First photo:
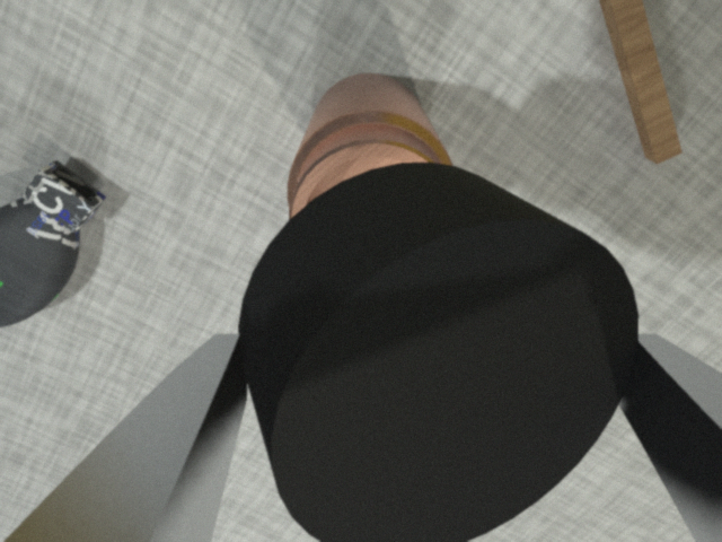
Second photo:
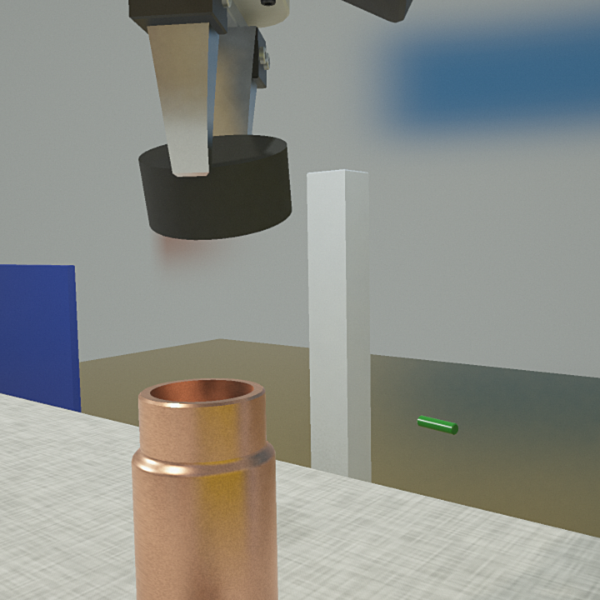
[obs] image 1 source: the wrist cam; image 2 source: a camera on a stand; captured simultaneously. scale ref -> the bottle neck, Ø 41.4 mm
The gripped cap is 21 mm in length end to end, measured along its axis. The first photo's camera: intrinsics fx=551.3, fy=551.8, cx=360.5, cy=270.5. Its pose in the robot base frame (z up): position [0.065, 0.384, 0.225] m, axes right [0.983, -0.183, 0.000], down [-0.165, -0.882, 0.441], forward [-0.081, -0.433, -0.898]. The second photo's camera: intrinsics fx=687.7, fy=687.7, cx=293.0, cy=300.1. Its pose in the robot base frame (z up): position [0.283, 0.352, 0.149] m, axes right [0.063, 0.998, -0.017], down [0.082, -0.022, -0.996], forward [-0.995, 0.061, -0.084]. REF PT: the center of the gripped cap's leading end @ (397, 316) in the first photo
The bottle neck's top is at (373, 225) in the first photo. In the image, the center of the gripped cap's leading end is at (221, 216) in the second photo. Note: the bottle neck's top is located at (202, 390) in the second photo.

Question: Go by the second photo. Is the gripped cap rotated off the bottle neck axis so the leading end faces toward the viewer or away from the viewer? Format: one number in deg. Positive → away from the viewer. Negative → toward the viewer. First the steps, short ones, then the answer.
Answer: If it were straight, the gripped cap would be seen about 92° from end-on
It's seen about 73° from end-on
Its tail end leans 92 - 73 = 19° toward the viewer, so its leading end points away from the viewer
Answer: 19
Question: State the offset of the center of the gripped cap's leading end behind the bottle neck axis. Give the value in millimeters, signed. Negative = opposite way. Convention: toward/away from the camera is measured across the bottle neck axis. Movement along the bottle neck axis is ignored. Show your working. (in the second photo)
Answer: The second photo: leading end at (221, 216), bottle neck at (202, 390)
The first photo: leading end at (397, 316), bottle neck at (373, 225)
Let g be the gap along the axis, d the offset away from the second photo's camera, and s the offset to the right in the second photo
s ≈ 7.5 mm
In the second photo it looks 54.4 mm out along the axis: 0.98 g + 0.21 d = 54.4
In the first photo it looks 2.7 mm across the axis (right is positive): -0.98 d - 0.18 s = 2.7
Solving: g = 56.4 mm, d = -4.1 mm
Answer: -4.1
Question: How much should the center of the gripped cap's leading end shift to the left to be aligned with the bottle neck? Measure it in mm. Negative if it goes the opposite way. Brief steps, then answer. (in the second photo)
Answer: Leading end at (221, 216), bottle neck at (202, 390)
Gap along the axis ≈ 56.5 mm
Pushed straight on, it lands at (225, 391)
Its miss has a component of 23.2 px to the right
Scale that way ≈ 3.09 px/mm
Offset = 23.2 / 3.09 = 7.5 mm
Answer: 7.5
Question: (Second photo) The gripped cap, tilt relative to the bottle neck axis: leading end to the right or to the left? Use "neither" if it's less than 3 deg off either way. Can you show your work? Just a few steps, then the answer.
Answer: Leading end at (221, 216)
20 mm back along its center line: (213, 153)
If it were straight, that would be at (219, 152)
The difference has a component of 6.3 px to the left
At about 3.25 px/mm, that's 6.3 / 3.25 = 1.9 mm
Its tail end leans asin(1.9 / 20) = 5° that way, so its leading end points to the right
Answer: Right
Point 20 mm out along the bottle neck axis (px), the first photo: (375, 260)
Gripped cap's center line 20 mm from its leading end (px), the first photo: (468, 405)
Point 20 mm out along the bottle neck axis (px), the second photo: (200, 329)
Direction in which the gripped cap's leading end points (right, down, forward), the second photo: [0.07, 0.91, 0.42]
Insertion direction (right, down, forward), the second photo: [0.02, 1.00, 0.08]
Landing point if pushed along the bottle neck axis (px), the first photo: (383, 192)
